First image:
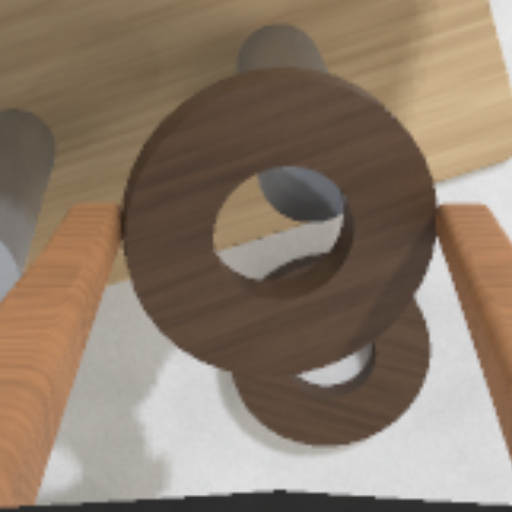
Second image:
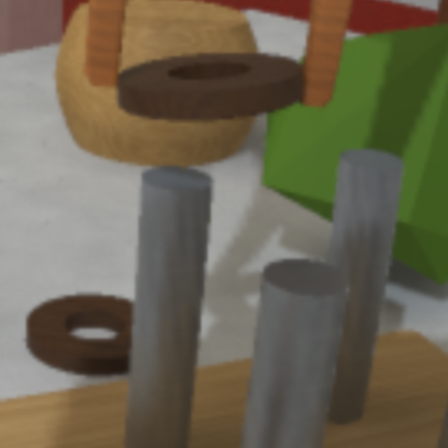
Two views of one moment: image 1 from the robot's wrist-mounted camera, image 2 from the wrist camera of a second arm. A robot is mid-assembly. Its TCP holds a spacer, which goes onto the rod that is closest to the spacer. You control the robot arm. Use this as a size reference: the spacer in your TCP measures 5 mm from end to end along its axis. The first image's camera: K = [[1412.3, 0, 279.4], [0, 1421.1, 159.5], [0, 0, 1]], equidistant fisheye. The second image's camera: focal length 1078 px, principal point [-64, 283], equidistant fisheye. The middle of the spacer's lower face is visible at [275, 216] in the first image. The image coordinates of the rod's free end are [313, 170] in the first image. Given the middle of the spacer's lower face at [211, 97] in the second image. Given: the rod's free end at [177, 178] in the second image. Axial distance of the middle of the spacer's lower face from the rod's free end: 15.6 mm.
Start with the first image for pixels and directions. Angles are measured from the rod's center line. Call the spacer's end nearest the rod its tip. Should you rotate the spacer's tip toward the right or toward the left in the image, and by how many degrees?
Toward the right, 5.8°
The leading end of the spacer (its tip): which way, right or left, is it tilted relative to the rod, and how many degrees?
Left, 5.8°
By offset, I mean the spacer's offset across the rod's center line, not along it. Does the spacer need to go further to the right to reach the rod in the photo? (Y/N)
Y
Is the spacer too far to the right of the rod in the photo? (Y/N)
N
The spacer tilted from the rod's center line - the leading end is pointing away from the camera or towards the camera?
towards
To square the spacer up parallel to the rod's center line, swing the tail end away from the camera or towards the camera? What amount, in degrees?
towards, 5.2 degrees
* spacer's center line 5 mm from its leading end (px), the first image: [284, 233]
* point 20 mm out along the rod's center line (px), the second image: [183, 74]
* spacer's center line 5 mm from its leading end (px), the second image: [209, 71]
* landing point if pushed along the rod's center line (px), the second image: [206, 177]
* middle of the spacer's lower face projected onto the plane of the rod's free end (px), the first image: [266, 176]
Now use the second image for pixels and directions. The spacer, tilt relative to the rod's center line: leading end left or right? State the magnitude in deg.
right, 7.5 degrees
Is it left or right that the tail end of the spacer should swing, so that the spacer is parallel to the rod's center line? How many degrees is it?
right, 7.5 degrees
